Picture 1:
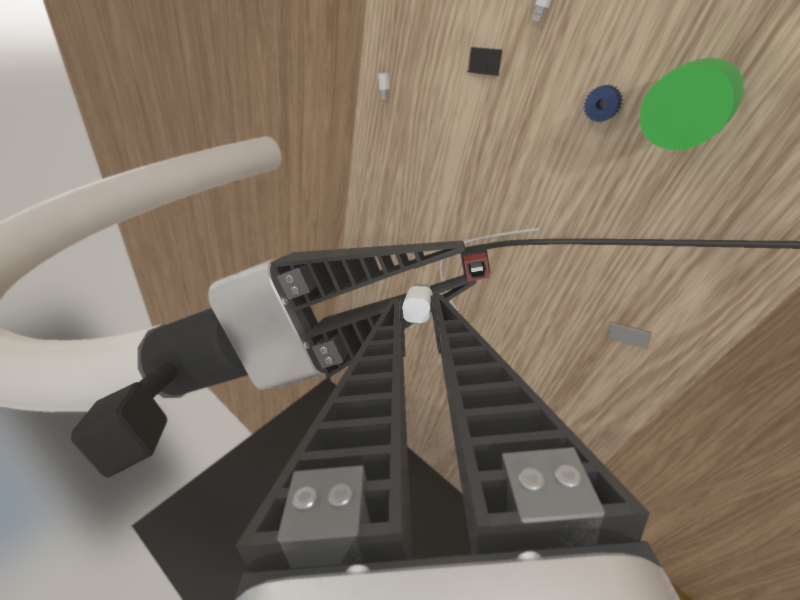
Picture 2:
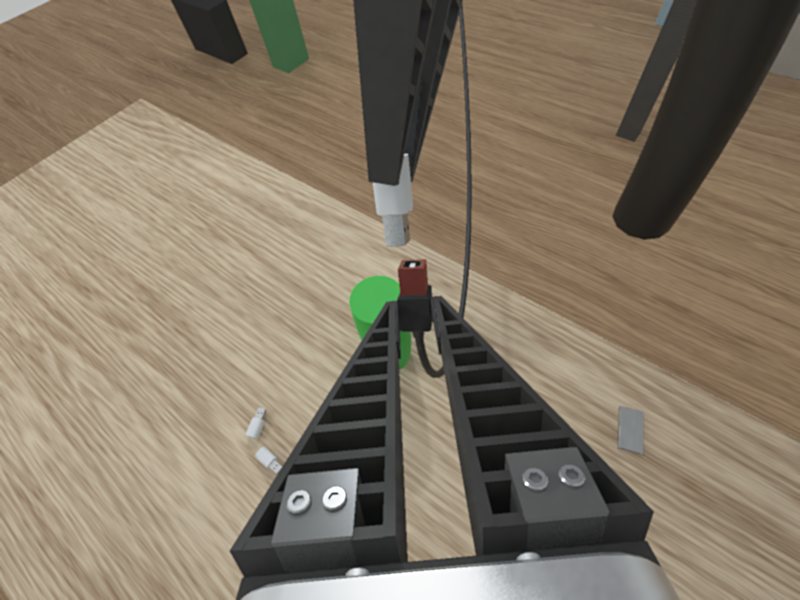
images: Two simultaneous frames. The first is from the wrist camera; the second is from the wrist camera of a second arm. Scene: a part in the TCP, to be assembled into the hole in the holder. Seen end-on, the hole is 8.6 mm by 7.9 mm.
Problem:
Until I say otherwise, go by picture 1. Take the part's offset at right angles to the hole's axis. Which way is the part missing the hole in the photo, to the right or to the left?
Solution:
It's missing it to the left.
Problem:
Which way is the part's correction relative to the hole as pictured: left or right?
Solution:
Right
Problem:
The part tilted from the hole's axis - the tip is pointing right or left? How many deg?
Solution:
Right, 2°
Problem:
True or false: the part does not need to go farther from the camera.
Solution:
True
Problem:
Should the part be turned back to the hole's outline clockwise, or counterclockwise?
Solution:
counterclockwise
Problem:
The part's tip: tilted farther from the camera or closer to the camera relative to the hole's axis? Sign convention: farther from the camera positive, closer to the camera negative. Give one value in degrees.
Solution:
0
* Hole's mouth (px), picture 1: [477, 269]
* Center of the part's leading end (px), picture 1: [422, 290]
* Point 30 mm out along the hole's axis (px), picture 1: [481, 285]
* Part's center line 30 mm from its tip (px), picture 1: [416, 309]
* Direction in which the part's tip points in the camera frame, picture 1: [0.13, -0.31, 0.94]
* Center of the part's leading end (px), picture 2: [398, 243]
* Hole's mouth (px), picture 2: [412, 264]
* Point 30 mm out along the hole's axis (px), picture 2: [406, 199]
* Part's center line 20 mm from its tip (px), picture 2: [392, 189]
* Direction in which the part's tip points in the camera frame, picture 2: [0.11, 0.90, 0.42]
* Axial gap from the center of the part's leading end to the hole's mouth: 19.4 mm
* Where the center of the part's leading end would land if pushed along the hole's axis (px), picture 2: [403, 290]
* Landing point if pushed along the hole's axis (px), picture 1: [424, 279]
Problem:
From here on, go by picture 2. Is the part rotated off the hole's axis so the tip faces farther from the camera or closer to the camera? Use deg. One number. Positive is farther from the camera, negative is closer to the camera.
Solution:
1
